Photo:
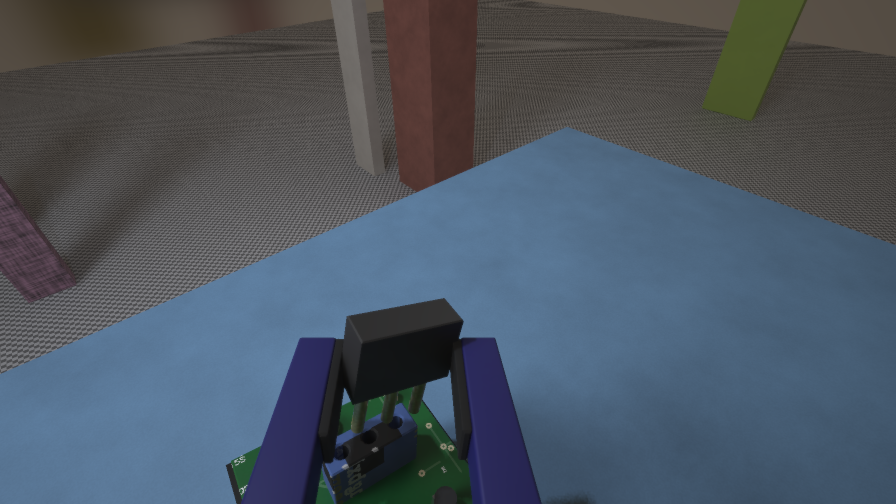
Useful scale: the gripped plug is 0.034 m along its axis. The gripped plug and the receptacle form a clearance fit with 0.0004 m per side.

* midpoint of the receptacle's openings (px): x=369, y=435
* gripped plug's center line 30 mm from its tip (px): x=405, y=329
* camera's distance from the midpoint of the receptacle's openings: 12.6 cm
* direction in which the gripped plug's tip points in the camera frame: [-0.20, 0.86, 0.47]
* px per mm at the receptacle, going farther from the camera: 3.5
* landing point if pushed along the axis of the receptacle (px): x=386, y=432
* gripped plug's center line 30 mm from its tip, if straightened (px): x=384, y=338

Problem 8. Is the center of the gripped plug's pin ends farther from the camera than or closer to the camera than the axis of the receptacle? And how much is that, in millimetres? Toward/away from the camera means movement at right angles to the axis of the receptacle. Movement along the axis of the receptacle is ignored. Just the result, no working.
farther, 0.3 mm

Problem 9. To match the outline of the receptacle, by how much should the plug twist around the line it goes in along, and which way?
Anticlockwise, 5°.

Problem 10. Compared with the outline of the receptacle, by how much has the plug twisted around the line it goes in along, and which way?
Clockwise, 5°.

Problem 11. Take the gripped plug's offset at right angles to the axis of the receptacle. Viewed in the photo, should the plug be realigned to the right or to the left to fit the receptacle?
Left

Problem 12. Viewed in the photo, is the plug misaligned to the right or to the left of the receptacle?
Right

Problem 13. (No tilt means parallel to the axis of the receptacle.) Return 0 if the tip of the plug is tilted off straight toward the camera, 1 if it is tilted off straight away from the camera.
0

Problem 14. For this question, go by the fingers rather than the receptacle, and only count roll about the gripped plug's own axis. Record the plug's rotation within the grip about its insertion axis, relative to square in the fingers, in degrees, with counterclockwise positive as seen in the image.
+27°

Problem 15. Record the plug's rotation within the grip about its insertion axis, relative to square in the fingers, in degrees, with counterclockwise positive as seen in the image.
+27°

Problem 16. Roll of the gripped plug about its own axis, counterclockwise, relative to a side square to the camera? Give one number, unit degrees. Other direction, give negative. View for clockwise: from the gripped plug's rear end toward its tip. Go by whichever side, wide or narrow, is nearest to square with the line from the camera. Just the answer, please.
+34

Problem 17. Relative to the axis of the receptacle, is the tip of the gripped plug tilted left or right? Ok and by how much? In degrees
left, 9°

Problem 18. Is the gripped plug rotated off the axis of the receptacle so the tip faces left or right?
left
